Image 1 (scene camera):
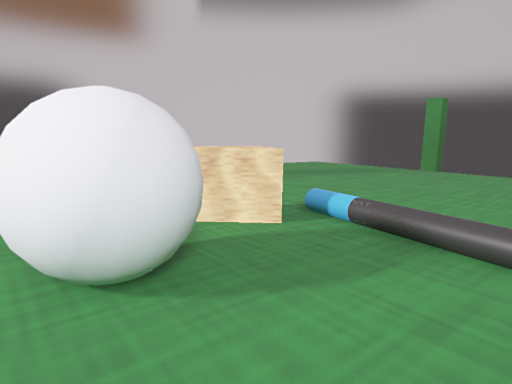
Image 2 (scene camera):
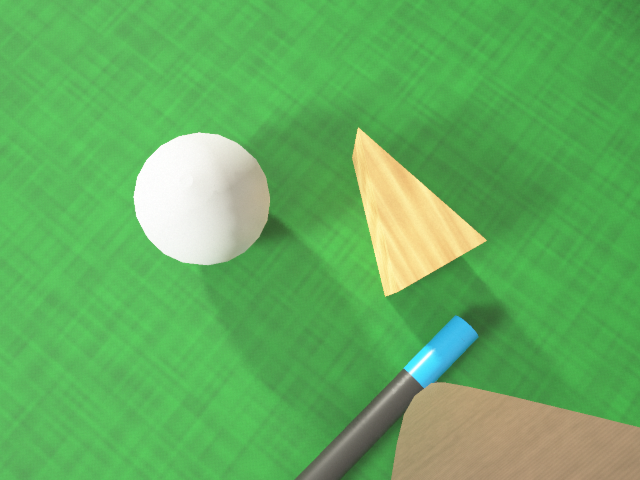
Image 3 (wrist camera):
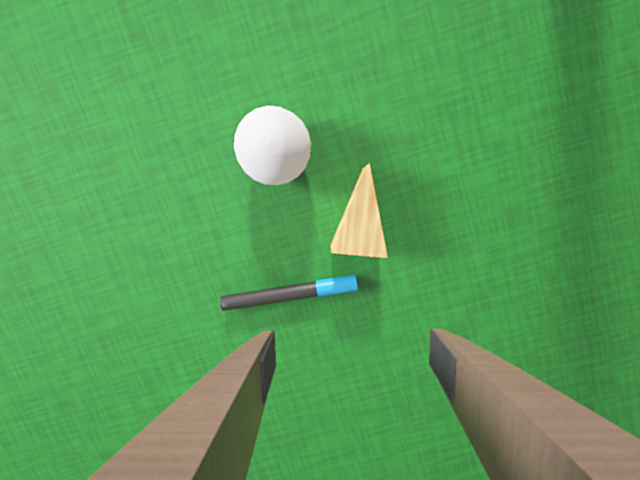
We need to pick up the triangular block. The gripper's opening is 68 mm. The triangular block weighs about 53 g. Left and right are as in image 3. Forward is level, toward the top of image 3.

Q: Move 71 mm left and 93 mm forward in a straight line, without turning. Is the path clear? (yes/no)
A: yes
